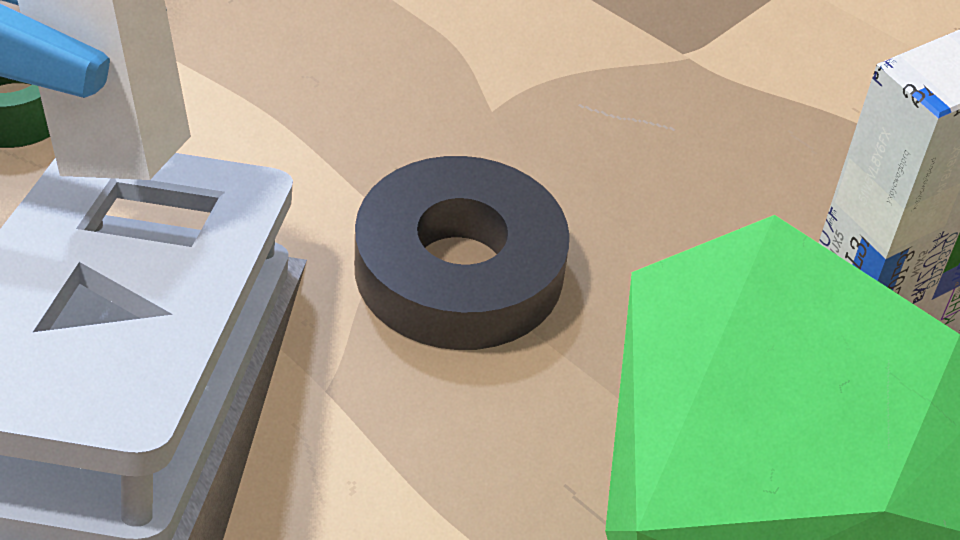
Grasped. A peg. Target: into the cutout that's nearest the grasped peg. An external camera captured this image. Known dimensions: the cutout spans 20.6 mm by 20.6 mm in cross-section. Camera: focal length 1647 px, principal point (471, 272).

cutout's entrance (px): (152, 209)
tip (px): (126, 155)
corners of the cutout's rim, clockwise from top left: (116, 177), (219, 193), (190, 244), (82, 227)
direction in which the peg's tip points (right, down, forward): [0.09, 0.86, 0.49]
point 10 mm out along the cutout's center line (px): (153, 163)
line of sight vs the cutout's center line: 61°
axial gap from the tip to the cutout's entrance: 12.6 mm
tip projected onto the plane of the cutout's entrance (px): (126, 215)
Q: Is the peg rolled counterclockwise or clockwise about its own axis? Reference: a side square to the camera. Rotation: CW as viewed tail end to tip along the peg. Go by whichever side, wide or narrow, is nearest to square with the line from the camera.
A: clockwise
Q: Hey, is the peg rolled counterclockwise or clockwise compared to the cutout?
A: clockwise
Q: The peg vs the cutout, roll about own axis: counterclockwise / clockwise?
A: clockwise
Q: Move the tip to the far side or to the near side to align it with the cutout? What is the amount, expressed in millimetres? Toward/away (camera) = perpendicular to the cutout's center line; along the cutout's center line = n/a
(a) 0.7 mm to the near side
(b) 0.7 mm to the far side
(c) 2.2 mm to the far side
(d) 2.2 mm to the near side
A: c
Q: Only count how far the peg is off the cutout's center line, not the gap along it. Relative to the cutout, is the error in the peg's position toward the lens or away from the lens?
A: Toward the lens
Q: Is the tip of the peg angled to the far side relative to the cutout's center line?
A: no
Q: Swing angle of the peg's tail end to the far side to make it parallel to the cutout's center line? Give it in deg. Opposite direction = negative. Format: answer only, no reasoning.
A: -3
